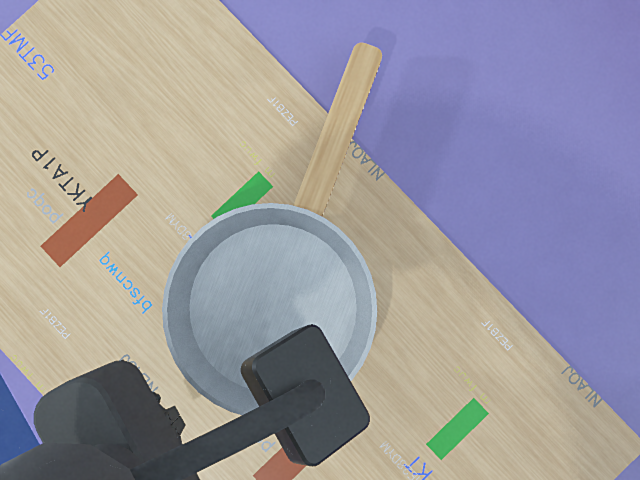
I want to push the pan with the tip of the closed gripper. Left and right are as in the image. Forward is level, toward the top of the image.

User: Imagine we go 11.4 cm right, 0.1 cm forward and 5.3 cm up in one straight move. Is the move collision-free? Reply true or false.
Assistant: true
